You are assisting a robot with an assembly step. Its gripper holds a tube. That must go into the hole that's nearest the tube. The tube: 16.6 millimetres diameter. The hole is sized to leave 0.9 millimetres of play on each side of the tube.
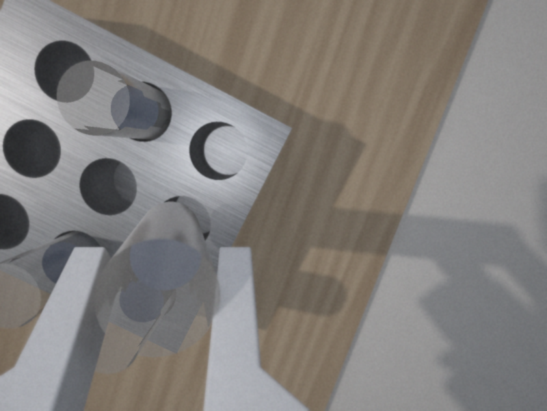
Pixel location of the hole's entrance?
[182, 224]

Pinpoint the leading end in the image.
[170, 230]

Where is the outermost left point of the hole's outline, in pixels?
[154, 224]

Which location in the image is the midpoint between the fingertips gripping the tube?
[168, 262]

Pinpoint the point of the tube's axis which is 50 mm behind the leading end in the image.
[163, 276]

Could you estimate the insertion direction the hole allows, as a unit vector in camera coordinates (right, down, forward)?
[0.00, -0.14, 0.99]

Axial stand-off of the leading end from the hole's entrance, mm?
14.6 mm

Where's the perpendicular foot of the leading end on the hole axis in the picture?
[170, 233]

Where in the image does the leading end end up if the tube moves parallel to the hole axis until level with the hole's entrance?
[182, 220]

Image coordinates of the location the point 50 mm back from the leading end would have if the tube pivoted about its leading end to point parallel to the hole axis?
[91, 293]

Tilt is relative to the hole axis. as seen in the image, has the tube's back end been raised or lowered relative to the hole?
it's been raised.

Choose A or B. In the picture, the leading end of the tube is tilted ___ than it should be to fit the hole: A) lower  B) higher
A

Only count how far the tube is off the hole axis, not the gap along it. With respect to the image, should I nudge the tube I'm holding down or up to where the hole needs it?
down

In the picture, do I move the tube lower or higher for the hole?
Move it lower in the picture.

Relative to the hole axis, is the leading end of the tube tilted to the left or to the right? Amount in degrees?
left, 13 deg

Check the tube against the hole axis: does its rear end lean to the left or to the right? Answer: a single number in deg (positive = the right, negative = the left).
13
